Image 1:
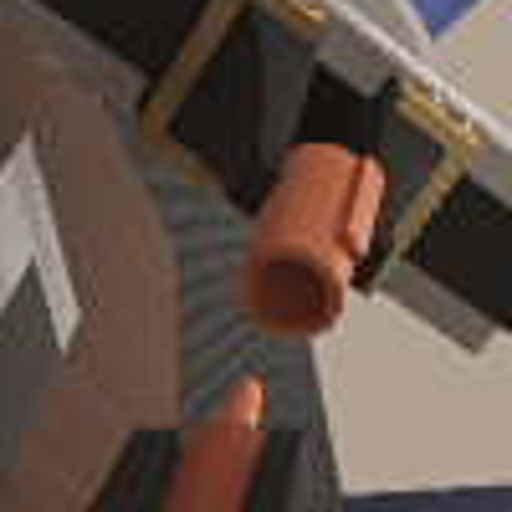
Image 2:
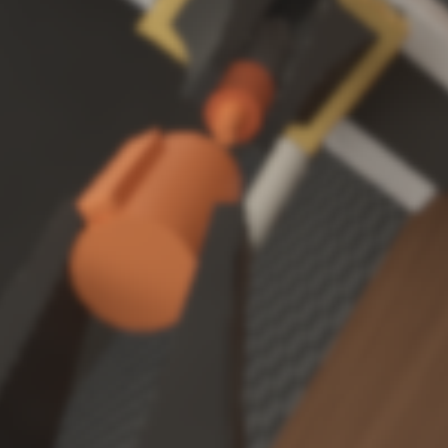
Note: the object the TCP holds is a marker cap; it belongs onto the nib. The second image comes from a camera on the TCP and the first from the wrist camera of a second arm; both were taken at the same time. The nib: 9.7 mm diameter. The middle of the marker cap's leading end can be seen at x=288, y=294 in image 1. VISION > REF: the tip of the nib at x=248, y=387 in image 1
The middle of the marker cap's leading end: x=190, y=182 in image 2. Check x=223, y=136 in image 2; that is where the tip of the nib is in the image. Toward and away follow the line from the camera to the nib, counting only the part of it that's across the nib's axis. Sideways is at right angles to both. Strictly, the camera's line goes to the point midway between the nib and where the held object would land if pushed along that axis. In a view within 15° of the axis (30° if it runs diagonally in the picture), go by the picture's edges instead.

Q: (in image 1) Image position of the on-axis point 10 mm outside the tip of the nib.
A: x=263, y=335
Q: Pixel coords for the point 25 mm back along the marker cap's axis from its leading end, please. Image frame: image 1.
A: x=320, y=199
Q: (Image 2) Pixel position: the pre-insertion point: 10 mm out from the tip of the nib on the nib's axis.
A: x=213, y=157
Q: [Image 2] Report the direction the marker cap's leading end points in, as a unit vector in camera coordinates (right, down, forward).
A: [0.06, -0.43, 0.90]
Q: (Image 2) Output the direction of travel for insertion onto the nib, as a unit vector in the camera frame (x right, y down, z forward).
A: [0.02, -0.43, 0.90]
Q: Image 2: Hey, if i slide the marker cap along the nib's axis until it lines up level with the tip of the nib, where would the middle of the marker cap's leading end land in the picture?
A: x=213, y=135
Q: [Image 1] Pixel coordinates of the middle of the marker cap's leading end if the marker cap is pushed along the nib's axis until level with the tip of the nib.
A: x=261, y=394
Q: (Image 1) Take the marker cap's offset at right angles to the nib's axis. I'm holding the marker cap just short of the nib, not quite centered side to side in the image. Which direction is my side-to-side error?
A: Rightward.
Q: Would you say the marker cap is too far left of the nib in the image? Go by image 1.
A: No
